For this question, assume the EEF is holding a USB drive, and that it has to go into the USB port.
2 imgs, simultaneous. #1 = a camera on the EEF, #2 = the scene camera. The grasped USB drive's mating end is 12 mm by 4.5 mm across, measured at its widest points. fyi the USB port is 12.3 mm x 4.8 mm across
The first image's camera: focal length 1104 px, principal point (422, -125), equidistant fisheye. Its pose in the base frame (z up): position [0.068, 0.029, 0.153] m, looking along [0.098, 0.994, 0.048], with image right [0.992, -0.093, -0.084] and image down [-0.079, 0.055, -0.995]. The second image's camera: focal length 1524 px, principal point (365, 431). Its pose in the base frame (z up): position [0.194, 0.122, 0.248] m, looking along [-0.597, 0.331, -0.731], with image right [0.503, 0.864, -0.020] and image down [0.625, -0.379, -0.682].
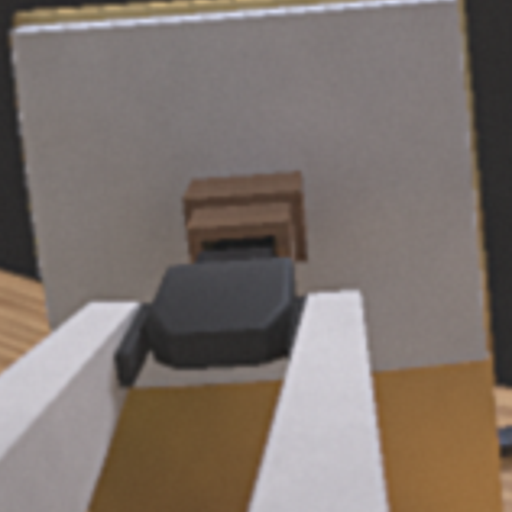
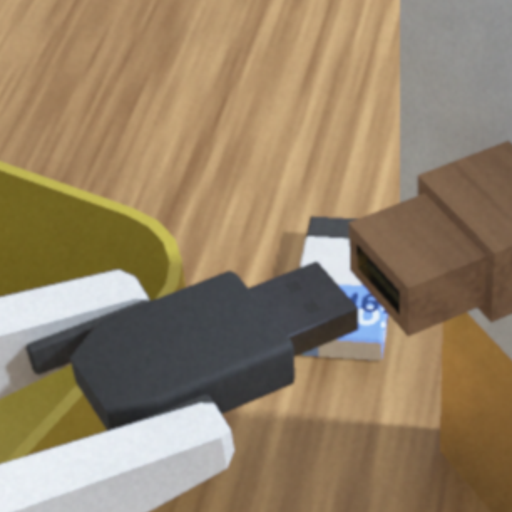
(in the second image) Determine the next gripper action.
It's lined up and straight, so slide it straight in.
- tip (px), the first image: (237, 262)
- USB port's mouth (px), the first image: (239, 251)
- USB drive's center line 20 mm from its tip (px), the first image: (228, 303)
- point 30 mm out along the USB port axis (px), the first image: (225, 311)
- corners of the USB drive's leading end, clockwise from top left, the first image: (197, 251), (273, 246), (276, 273), (201, 278)
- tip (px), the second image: (338, 294)
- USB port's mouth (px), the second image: (378, 279)
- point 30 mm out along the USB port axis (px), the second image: (190, 354)
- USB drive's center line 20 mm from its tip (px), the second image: (213, 345)
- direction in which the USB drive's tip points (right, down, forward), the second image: [0.86, -0.38, 0.34]
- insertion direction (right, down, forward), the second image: [0.86, -0.38, 0.33]
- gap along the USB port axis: 7 mm
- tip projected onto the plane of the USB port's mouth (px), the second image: (378, 278)
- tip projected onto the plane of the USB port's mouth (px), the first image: (239, 251)
